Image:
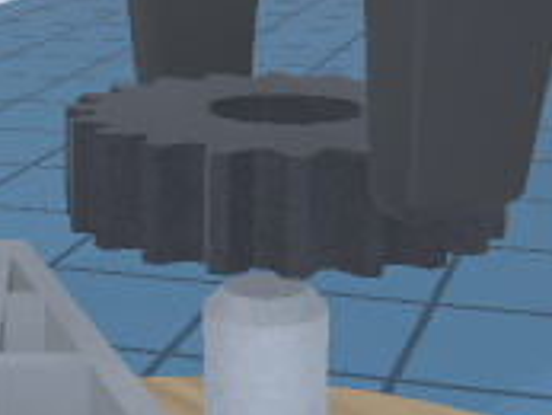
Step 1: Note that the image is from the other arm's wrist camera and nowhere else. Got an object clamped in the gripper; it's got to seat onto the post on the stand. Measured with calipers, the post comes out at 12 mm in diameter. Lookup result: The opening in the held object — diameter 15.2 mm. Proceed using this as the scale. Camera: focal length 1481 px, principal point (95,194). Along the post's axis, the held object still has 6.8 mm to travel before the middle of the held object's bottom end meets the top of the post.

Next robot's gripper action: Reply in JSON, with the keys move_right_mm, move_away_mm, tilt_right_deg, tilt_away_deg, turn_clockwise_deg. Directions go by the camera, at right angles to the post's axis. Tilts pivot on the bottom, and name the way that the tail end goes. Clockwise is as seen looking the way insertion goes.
{"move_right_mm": -1.6, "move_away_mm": -0.9, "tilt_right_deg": -1, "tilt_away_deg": -1, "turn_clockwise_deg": 0}
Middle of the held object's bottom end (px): (282,215)
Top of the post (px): (265,285)
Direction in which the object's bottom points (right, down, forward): [0.01, 0.97, 0.24]
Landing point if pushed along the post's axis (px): (282,282)
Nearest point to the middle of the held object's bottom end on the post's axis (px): (265,217)
